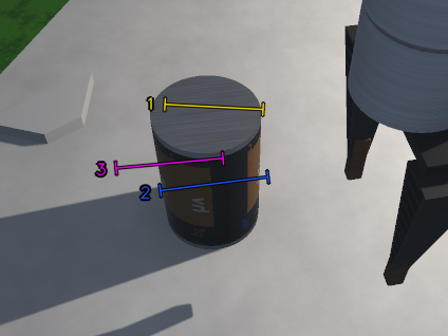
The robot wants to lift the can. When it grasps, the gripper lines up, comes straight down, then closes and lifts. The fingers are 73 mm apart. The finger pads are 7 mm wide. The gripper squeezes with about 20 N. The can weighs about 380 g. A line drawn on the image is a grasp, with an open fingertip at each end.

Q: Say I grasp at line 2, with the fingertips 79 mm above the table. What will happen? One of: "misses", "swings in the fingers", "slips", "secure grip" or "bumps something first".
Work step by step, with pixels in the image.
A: Open fingertips: (160, 190) and (267, 176)
Way in: clear.
The fingers overlap it by 31 mm from their tips.
They meet a corner or a slope.
That's too steep for friction to hold.
Answer: slips
